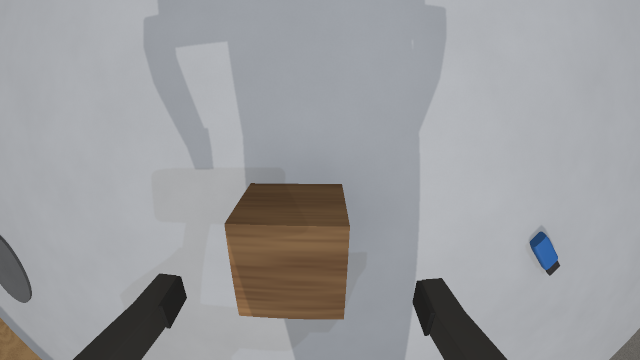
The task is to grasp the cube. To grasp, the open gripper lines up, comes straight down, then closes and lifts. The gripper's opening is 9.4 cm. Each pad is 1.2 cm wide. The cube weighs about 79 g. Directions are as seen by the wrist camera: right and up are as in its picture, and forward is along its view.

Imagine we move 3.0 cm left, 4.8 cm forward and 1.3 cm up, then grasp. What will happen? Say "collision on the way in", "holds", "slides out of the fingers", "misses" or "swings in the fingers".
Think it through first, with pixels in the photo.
Open fingertips: [171, 234] and [335, 239]
Their height above the table: 1.6 cm
Way in: a finger hits the cube at [341, 268].
Answer: collision on the way in
